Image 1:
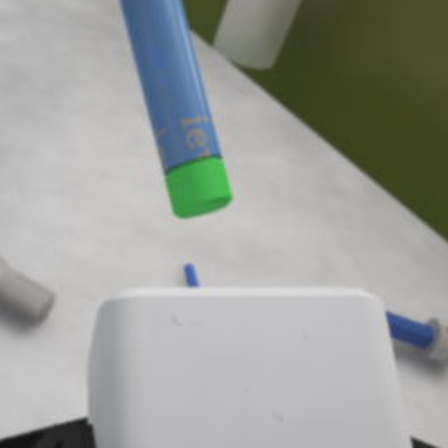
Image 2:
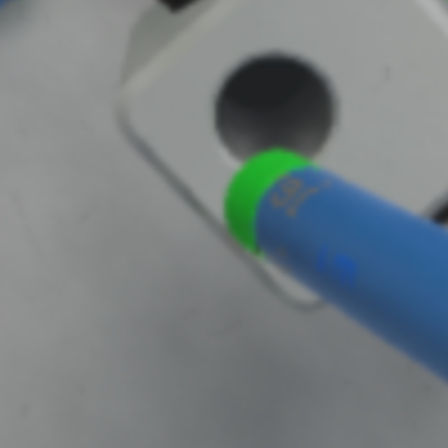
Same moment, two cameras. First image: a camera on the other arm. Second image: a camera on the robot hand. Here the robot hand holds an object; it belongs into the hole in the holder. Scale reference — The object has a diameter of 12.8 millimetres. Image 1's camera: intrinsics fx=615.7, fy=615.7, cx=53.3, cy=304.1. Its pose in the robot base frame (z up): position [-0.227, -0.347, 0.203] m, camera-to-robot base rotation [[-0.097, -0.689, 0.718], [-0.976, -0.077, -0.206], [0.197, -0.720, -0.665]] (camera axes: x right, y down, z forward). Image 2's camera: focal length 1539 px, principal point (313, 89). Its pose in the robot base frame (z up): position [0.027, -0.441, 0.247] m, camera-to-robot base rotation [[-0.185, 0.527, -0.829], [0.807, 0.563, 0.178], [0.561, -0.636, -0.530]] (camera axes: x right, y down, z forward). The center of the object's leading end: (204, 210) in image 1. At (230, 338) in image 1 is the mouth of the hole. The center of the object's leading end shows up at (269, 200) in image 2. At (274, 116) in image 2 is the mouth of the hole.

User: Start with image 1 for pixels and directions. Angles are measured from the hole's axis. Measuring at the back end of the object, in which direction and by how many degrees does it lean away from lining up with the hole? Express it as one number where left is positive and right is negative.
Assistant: +8°

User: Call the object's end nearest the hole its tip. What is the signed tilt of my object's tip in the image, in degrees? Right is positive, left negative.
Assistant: 8°

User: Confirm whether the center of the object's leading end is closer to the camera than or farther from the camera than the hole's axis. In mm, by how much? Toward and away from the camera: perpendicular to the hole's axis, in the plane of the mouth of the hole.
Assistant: farther, 3.8 mm

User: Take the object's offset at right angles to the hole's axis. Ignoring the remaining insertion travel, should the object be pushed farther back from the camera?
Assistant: No.

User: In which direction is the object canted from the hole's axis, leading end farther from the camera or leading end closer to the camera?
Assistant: farther

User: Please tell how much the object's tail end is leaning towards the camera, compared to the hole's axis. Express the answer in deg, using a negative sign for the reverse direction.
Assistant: 19
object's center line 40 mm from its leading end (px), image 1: (158, 36)
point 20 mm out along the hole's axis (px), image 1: (220, 244)
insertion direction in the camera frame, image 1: [0.00, 0.94, -0.35]
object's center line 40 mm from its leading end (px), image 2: (432, 294)
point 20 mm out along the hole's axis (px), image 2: (283, 148)
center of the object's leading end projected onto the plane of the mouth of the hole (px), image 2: (258, 144)
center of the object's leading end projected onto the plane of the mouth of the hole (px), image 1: (217, 345)
